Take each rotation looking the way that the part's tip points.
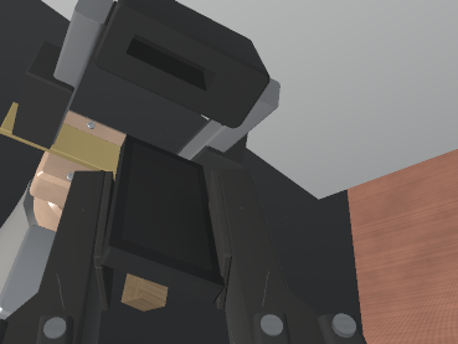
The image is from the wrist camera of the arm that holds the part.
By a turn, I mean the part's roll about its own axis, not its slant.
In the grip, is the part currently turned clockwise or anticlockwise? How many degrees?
25° clockwise
